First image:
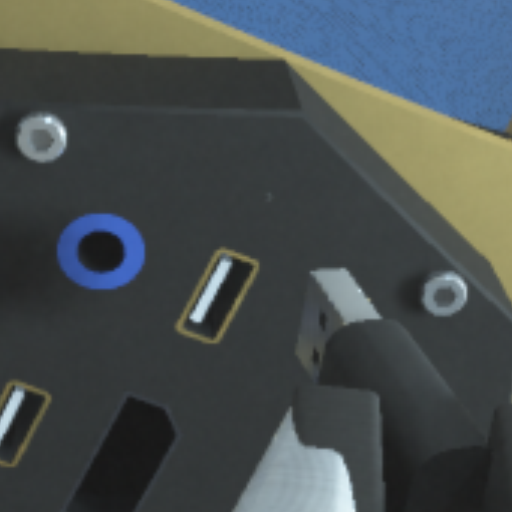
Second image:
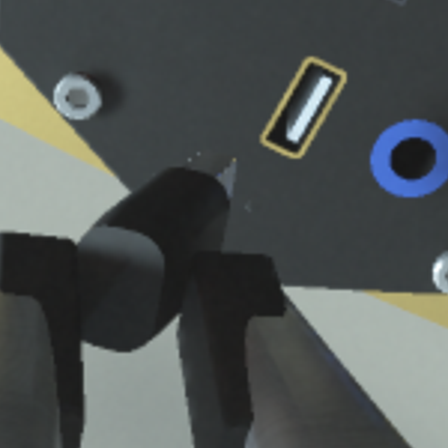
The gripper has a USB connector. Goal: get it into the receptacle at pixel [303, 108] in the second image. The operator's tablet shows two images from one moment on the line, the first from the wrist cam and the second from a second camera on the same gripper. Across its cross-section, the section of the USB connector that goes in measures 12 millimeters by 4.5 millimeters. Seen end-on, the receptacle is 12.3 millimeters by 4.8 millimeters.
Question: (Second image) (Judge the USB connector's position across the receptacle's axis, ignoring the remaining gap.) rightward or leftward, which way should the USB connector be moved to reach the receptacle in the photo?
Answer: rightward

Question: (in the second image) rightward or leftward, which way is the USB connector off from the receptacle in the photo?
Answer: leftward

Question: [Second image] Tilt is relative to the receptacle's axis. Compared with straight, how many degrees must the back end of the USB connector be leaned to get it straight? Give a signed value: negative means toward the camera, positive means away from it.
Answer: +6°

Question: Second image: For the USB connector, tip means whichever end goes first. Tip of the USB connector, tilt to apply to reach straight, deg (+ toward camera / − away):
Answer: 6°

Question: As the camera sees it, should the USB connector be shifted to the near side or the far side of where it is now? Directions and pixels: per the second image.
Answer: the near side

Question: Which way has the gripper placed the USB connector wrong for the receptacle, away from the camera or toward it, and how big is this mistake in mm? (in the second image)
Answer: Away from the camera, 6.5 mm.

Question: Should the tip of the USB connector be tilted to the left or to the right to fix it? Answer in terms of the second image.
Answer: The tip should be tilted to the left.

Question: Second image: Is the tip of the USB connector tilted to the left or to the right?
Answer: The tip is tilted to the right.

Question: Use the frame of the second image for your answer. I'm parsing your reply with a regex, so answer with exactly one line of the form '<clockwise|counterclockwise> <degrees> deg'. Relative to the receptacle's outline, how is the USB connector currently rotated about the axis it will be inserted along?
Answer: counterclockwise 19 deg
